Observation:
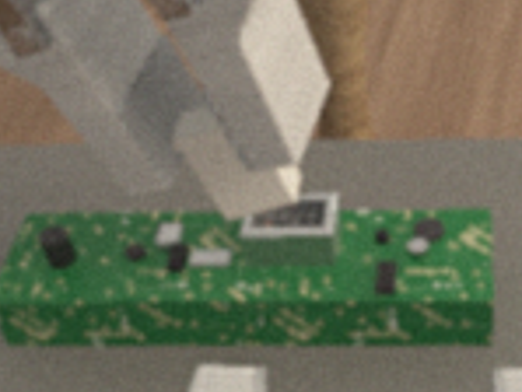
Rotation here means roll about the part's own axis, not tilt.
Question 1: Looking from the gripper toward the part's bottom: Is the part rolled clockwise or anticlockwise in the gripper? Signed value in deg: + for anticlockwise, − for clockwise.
9
